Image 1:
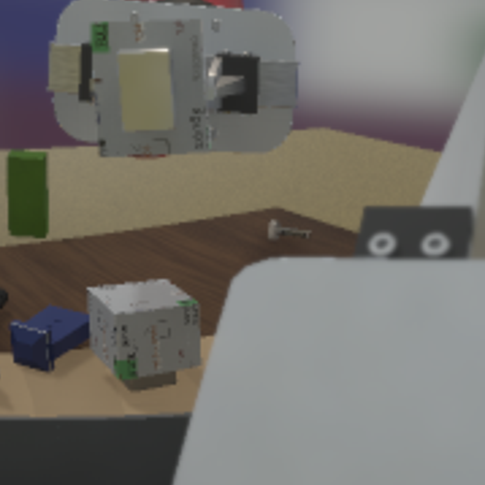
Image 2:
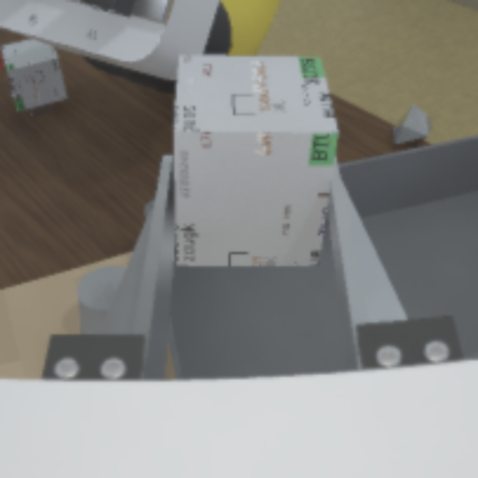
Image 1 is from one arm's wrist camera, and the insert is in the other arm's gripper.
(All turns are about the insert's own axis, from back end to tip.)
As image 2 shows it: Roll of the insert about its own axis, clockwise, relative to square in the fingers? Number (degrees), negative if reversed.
6
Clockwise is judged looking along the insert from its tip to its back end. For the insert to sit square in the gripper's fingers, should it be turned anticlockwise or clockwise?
Clockwise
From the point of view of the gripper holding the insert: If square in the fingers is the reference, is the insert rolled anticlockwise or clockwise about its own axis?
Clockwise
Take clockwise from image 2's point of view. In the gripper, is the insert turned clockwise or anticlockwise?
Clockwise
